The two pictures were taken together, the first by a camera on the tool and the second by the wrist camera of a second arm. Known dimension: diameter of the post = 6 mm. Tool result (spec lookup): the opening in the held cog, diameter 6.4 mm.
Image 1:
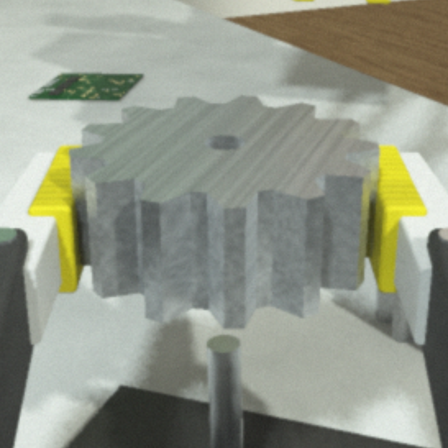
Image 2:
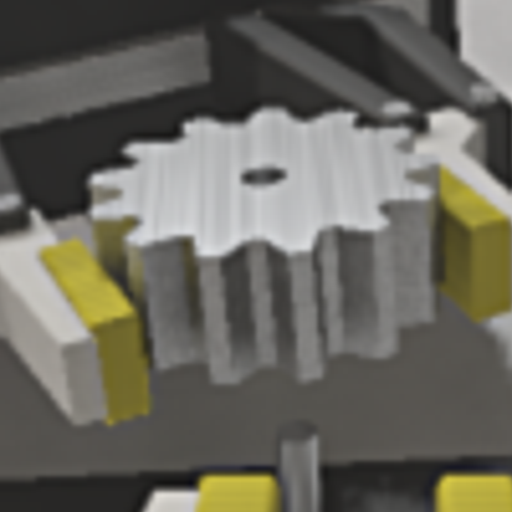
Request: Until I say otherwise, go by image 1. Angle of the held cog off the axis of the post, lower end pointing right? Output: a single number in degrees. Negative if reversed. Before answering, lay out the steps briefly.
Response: Lower end at [224, 247]
10 mm back along its center line: [224, 192]
If it were straight, that would be at [223, 190]
The difference has a component of 1.5 px right
At about 6.27 px/mm, that's 1.5 / 6.27 = 0.2 mm
Its top leans asin(0.2 / 10) = 1° that way, so its lower end points left
Answer: -1
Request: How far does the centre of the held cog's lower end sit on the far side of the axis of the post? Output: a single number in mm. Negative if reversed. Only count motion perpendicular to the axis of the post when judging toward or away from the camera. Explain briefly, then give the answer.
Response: Image 1: lower end at [224, 247], post at [223, 343]
Image 2: lower end at [274, 297], post at [296, 432]
Let g be the gap along the axis, d the offset away from image 1's camera, and s the offset to the right in image 1
s ≈ 0.7 mm
In image 1 it looks 15.3 mm out along the axis: 0.86 g + 0.52 d = 15.3
In image 2 it looks 18.9 mm out along the axis: 0.82 g - 0.52 d - 0.21 s = 18.9
Solving: g = 20.4 mm, d = -4.4 mm
Answer: -4.4
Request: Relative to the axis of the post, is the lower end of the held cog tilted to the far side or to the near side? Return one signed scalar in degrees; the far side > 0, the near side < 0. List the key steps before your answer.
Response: Lower end at [224, 247]
10 mm back along its center line: [224, 192]
If it were straight, that would be at [223, 190]
The difference has a component of 1.2 px to the near side
At about 2.27 px/mm, that's 1.2 / 2.27 = 0.5 mm
Its top leans asin(0.5 / 10) = 3° that way, so its lower end points to the far side
Answer: 3
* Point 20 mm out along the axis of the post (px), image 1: [220, 239]
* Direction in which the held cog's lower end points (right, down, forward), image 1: [0.00, 0.92, 0.38]
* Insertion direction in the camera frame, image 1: [0.03, 0.94, 0.33]
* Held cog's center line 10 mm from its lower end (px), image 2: [268, 232]
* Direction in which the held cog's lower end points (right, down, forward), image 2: [0.06, 0.82, 0.57]
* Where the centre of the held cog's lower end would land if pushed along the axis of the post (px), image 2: [280, 418]
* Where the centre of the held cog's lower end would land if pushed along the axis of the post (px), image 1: [227, 356]
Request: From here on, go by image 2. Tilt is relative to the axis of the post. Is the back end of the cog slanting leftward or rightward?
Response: It slants leftward.
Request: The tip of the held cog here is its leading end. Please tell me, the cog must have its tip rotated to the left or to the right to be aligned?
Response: To the left.
